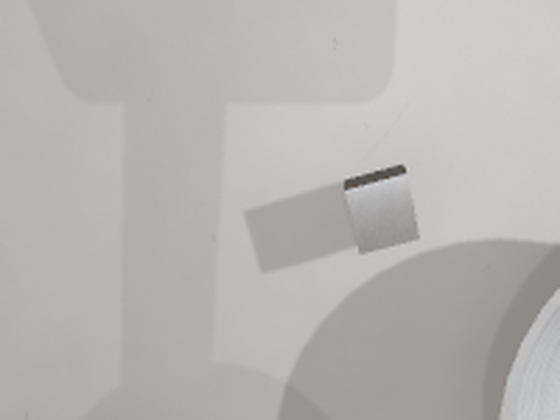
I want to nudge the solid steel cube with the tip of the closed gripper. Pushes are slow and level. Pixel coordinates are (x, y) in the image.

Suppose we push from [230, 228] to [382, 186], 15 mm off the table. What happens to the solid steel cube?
It slides, and turns clockwise by about 45° (seen from above).
